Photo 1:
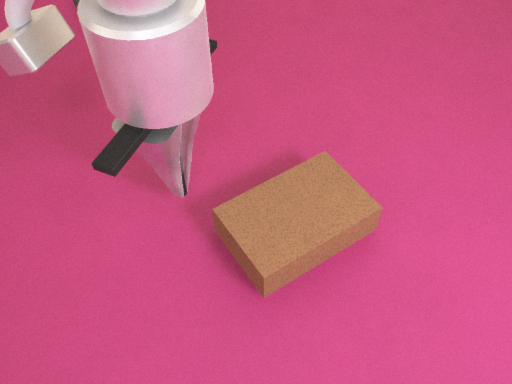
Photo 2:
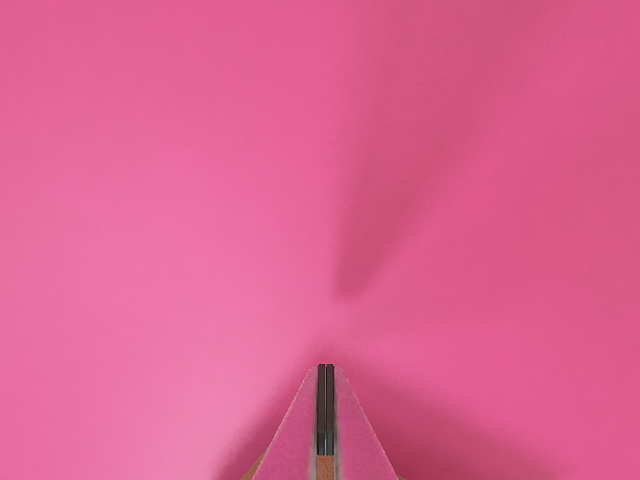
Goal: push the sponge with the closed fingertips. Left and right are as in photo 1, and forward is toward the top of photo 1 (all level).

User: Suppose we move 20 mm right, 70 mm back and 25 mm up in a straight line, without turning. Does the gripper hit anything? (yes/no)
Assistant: no
